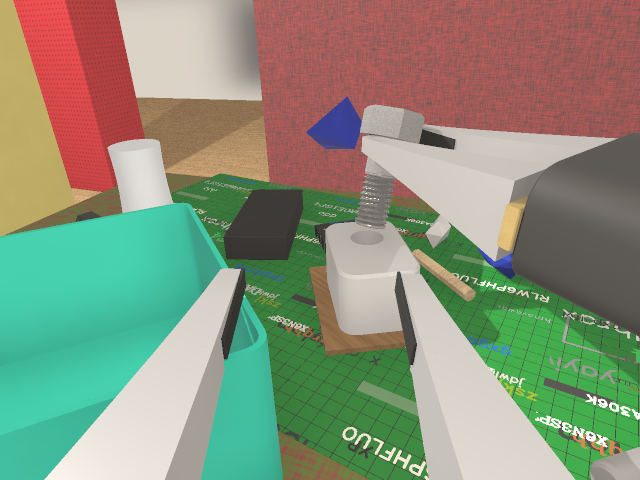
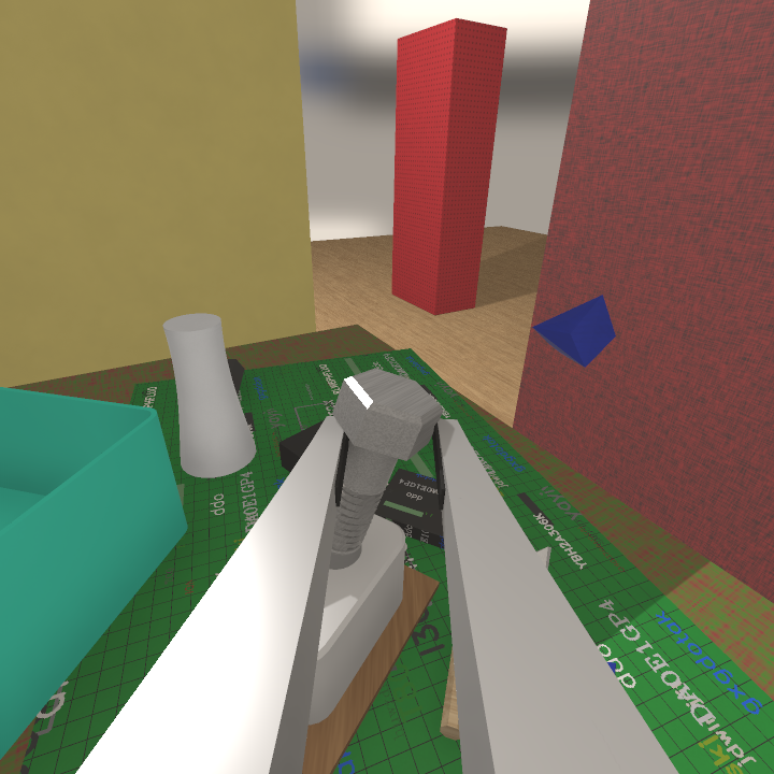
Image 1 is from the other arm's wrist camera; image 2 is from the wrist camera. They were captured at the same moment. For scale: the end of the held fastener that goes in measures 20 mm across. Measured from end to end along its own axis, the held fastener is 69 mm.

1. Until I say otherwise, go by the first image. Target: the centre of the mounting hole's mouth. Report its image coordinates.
[367, 237]
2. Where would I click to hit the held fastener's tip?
[370, 225]
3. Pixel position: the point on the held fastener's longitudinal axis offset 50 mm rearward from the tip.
[387, 142]
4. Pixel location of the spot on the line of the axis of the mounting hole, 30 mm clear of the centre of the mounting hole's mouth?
[367, 192]
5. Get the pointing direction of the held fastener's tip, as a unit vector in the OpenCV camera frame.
[-0.18, 0.96, 0.22]
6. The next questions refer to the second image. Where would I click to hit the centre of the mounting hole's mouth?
[337, 548]
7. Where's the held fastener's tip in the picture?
[338, 536]
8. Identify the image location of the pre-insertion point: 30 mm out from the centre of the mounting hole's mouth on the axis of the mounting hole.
[334, 493]
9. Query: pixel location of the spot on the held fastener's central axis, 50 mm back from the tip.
[378, 435]
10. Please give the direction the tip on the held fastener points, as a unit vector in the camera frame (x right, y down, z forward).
[-0.33, 0.86, 0.40]
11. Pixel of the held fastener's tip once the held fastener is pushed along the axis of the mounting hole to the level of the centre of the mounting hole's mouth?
[338, 552]
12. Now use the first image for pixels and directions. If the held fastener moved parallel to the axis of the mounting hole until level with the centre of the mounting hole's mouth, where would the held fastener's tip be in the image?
[369, 238]
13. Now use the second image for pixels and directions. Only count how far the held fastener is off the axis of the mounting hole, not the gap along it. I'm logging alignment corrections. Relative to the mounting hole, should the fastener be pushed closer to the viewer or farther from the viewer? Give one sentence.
It should be pushed farther from the viewer.
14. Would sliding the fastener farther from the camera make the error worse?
No
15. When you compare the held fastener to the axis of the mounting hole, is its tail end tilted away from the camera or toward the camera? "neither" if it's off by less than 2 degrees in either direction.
neither
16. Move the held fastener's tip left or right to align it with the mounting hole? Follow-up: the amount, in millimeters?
left, 0.6 mm
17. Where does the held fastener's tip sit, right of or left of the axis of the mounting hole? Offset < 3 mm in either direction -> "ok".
ok
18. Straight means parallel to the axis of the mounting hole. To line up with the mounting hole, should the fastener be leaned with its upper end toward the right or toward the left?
Its upper end should be leaned toward the left.
